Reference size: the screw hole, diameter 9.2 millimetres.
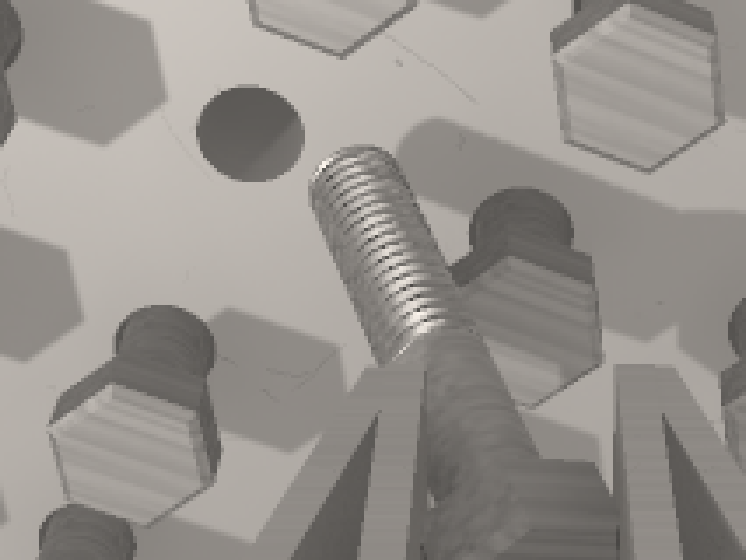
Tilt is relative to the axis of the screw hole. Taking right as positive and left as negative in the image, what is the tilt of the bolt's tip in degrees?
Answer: -22°
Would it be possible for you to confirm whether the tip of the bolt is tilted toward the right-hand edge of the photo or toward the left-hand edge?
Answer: It is tilted toward the left-hand edge.
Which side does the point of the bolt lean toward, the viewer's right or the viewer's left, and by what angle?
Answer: The viewer's left, 22°
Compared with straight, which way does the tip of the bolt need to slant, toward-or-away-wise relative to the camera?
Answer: Away from the camera
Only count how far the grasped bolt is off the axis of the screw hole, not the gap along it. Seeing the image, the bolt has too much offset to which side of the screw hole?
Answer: The right
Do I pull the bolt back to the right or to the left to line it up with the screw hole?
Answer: left
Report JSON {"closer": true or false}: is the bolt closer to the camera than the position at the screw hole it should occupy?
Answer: {"closer": true}
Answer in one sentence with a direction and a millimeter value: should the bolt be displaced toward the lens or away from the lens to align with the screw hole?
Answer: It should be displaced 2 mm away from the lens.
